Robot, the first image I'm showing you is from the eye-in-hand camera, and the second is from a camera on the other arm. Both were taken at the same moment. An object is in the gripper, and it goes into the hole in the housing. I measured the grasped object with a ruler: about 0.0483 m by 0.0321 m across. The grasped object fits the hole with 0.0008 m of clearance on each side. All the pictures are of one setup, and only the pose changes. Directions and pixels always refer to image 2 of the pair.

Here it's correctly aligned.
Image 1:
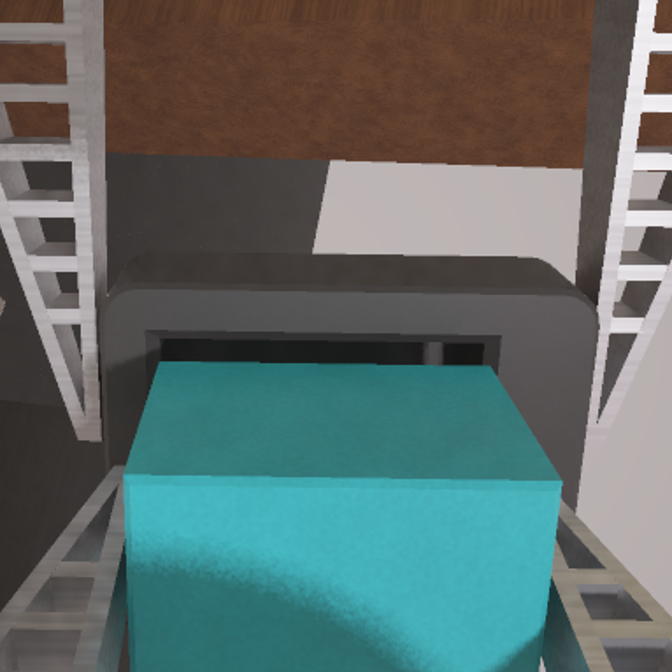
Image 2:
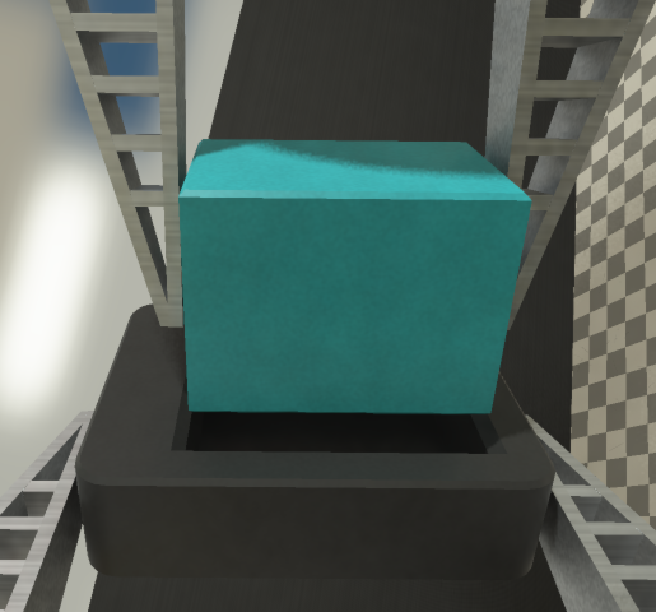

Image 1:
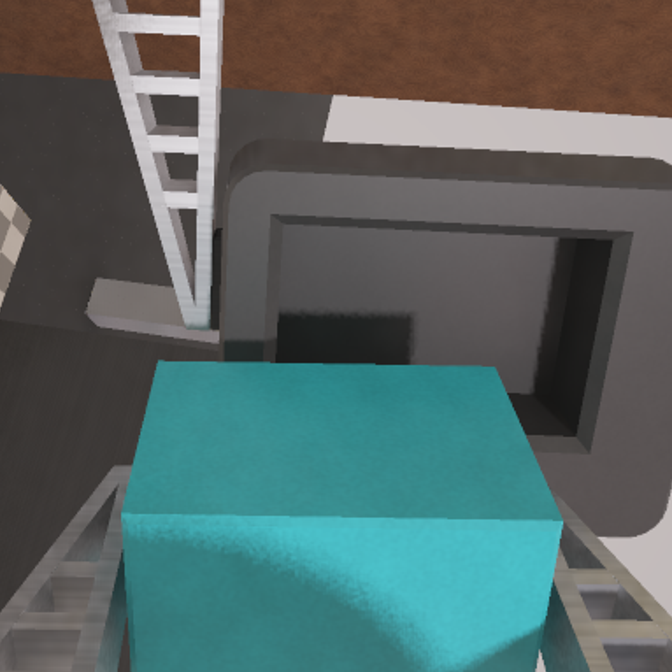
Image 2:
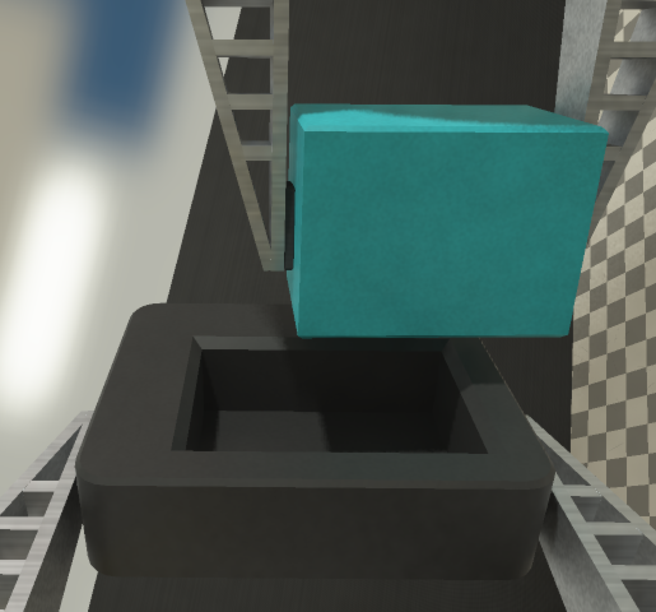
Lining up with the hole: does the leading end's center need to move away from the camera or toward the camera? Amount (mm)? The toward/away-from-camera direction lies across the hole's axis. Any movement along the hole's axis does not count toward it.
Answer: Toward, 18.7 mm

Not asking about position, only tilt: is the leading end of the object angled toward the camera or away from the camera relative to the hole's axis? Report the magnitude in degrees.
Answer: Toward, 4 degrees

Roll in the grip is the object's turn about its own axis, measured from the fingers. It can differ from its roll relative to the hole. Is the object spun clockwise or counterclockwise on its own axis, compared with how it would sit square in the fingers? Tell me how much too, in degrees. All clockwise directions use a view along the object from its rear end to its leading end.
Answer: 0 degrees
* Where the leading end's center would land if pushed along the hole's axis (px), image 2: (407, 345)

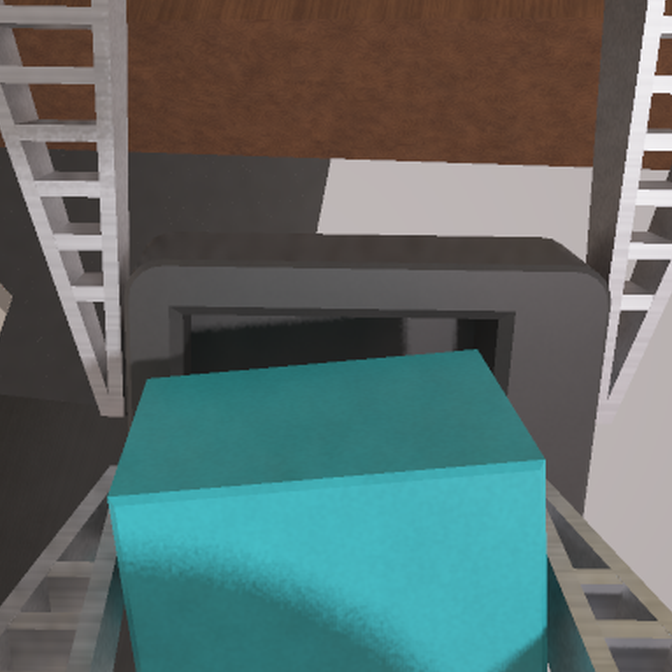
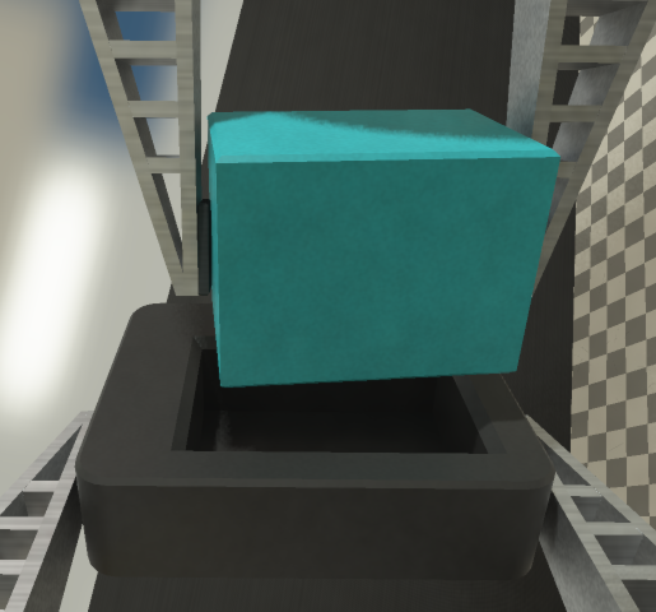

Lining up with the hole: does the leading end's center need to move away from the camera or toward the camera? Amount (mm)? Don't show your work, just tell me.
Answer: Toward, 2.8 mm

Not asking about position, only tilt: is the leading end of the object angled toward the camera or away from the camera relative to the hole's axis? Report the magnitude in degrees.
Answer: 0 degrees

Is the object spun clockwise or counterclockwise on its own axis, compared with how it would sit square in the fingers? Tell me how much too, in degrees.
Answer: Counterclockwise, 6 degrees
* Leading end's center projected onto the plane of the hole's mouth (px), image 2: (345, 380)

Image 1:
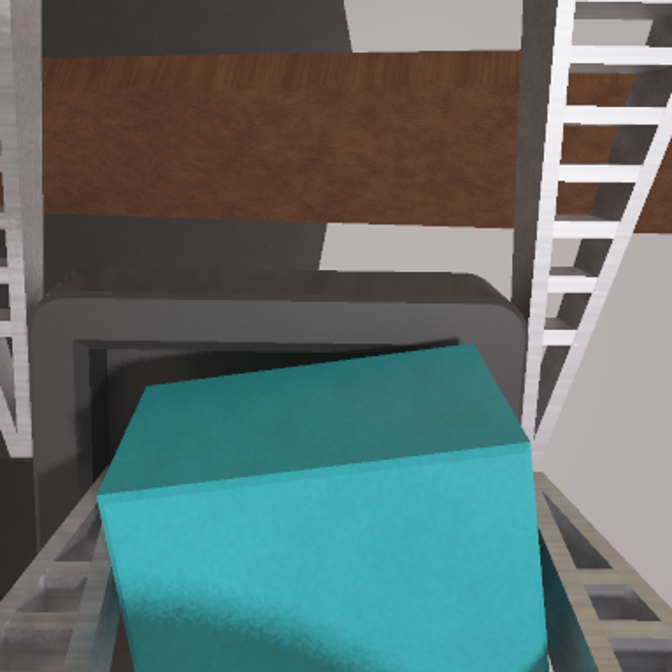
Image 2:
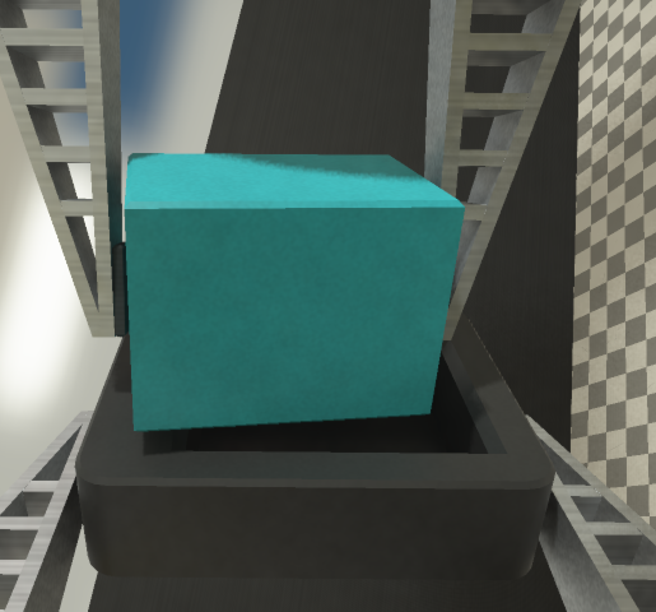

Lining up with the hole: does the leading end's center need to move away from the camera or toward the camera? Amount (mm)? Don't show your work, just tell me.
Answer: Away, 1.6 mm

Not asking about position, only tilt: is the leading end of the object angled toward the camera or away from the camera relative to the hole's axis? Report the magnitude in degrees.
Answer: Toward, 2 degrees

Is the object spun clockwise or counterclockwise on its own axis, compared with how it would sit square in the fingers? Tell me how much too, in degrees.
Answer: Counterclockwise, 9 degrees
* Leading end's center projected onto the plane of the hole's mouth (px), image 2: (269, 389)
